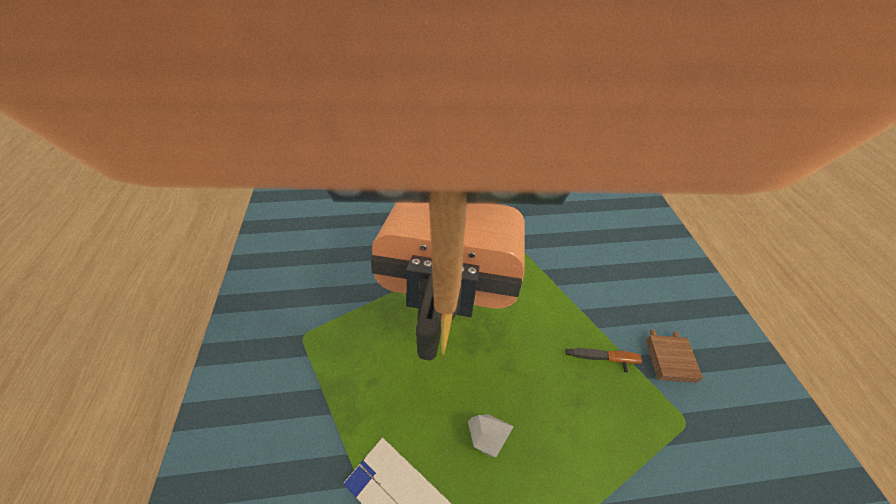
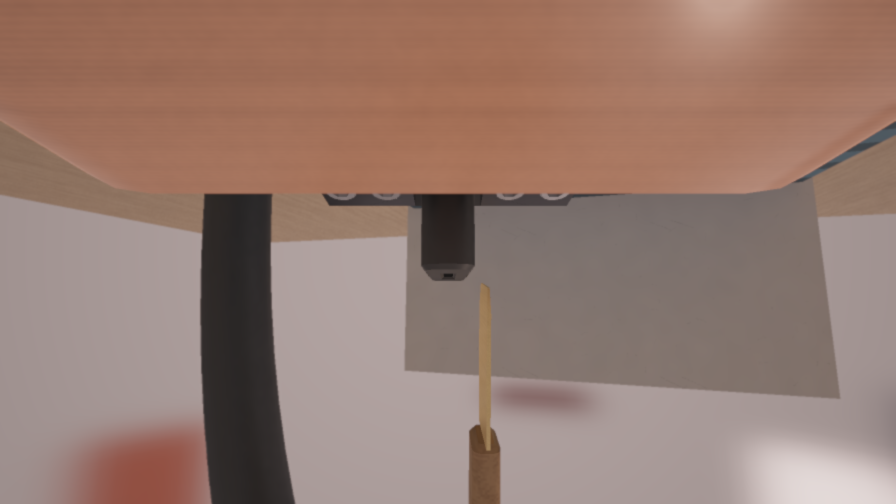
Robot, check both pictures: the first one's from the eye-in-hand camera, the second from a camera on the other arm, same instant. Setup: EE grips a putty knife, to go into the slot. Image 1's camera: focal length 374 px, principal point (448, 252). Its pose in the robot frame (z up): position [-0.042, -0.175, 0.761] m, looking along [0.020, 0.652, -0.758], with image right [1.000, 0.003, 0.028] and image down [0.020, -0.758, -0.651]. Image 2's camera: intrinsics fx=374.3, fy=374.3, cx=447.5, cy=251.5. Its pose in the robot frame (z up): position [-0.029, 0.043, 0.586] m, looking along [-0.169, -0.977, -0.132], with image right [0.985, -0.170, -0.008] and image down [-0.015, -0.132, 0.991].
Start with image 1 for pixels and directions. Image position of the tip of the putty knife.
(447, 338)
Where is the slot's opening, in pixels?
(433, 301)
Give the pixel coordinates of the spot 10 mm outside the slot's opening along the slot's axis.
(433, 291)
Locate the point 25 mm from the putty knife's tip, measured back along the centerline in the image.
(447, 319)
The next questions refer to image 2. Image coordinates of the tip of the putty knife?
(484, 285)
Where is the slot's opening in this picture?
(448, 276)
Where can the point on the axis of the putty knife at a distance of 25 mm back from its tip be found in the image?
(484, 361)
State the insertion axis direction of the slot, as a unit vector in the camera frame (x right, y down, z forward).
[0.00, -0.99, 0.13]
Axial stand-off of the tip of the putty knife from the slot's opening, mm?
1.3 mm
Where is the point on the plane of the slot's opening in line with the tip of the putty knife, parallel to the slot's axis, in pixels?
(484, 281)
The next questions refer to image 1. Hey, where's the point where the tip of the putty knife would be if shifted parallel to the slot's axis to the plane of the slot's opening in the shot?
(447, 339)
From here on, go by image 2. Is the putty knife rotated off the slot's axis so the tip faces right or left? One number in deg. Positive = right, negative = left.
+1
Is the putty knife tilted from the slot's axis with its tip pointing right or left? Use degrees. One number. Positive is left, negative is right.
-1
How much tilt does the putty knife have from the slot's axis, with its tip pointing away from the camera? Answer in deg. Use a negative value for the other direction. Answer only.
-7
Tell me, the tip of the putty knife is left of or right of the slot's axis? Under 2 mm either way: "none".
Right
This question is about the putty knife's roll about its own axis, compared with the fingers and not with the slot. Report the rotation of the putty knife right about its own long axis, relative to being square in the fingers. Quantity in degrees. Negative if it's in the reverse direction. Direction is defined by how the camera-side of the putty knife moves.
+11
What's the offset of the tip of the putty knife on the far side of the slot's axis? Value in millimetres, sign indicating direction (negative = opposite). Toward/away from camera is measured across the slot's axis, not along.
+23.0
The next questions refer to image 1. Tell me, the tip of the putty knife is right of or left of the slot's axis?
Right
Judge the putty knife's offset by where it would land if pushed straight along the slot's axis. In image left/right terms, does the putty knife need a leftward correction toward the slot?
Yes
